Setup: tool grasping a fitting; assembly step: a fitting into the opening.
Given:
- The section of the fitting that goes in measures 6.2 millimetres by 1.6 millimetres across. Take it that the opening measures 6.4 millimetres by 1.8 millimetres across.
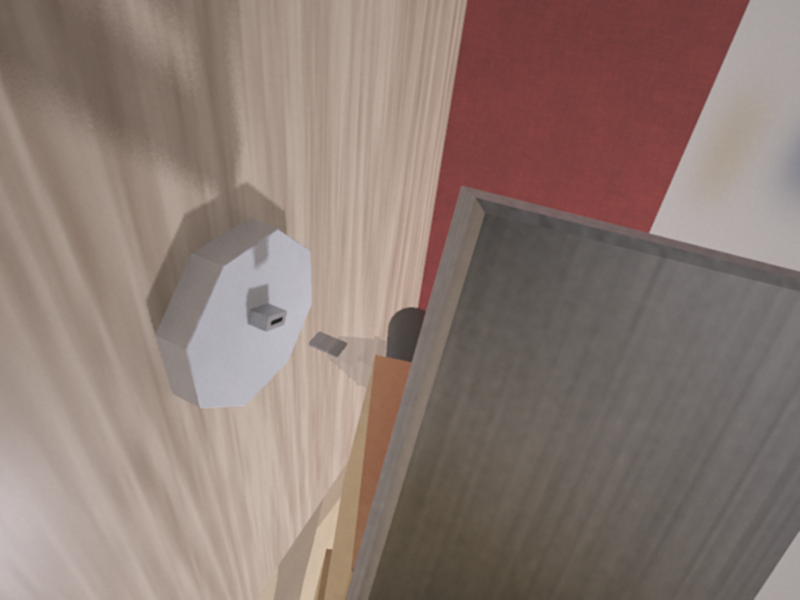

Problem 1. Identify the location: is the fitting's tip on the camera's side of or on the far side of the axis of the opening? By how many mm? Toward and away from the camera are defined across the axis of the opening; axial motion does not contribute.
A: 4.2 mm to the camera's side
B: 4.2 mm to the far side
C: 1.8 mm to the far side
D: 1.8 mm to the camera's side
B
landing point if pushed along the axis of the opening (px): [282, 324]
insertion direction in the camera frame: [-0.90, -0.33, 0.28]

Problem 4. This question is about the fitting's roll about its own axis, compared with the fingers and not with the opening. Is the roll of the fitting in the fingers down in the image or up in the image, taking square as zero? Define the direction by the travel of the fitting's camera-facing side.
down
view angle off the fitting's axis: 66°
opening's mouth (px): [276, 321]

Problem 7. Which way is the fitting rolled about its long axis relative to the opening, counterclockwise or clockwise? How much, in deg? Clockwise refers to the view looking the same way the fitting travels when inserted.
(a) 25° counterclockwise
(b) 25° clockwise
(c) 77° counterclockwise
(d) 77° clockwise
a

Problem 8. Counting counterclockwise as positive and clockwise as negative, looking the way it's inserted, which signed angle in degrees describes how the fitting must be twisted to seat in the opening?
-25°
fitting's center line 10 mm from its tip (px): [342, 350]
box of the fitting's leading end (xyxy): [308, 330, 319, 346]
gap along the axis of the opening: 11.5 mm
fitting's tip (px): [314, 338]
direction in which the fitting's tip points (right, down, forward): [-0.90, -0.33, 0.28]
